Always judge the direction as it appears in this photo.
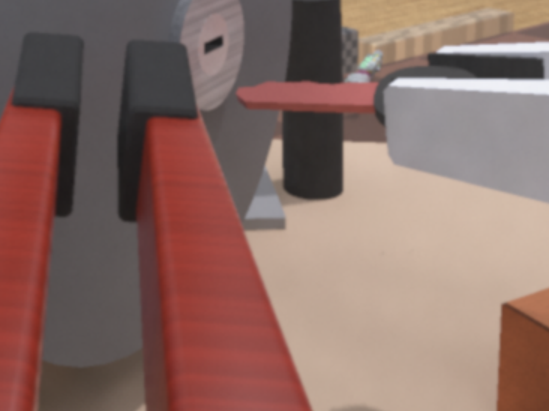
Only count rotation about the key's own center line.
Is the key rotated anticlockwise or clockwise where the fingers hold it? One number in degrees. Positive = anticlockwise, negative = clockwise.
+18
